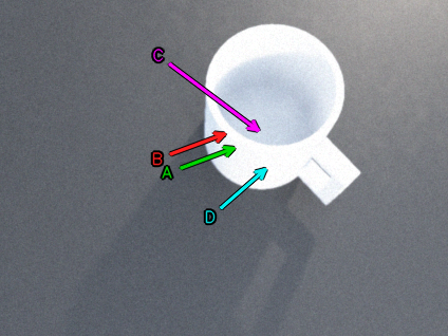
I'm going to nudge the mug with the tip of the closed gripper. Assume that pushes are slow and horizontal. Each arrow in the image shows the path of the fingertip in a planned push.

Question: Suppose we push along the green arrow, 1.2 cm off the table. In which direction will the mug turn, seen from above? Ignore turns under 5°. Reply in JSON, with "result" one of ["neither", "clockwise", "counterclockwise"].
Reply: {"result": "neither"}
